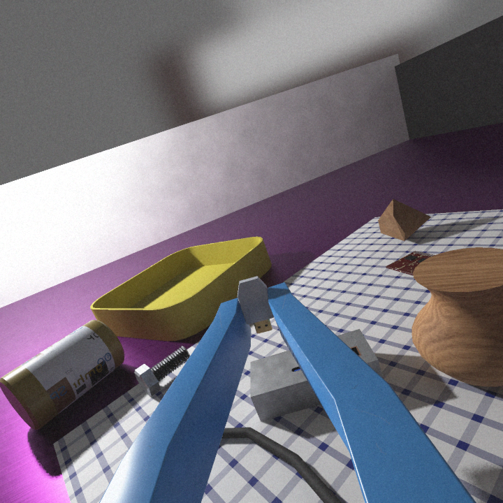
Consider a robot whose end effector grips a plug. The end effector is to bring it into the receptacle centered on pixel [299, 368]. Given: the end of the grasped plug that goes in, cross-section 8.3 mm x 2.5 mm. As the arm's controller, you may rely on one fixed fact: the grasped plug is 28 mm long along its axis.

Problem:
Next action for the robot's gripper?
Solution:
Tilt the plug's back end 3 deg left and 4 deg towards the camera, pivoting on its lower end. Move the plug 10.3 mm right and 5.5 mm away from the camera. Then push it straight in.
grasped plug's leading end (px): (264, 331)
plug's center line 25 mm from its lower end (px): (250, 285)
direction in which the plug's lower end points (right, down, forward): [0.29, 0.93, 0.22]
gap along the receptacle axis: 31.4 mm
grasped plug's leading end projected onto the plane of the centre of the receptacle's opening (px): (283, 381)
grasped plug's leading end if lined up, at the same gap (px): (281, 319)
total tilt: 5 deg
